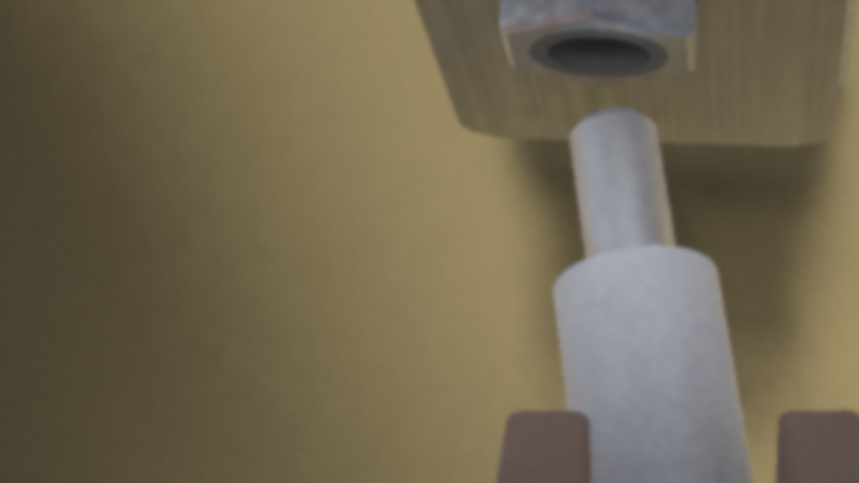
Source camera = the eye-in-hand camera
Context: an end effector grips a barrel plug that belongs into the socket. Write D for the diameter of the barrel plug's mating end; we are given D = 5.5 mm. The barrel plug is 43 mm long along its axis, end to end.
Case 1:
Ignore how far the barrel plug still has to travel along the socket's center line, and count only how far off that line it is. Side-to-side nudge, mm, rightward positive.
-1.0 mm
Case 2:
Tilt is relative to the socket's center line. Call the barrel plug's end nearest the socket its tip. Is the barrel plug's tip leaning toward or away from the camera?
It's leaning away from the camera.
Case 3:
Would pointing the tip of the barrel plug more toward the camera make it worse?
No
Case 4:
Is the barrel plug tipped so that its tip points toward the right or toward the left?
Its tip points toward the left.
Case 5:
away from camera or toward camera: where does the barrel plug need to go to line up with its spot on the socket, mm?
toward camera, 5.9 mm
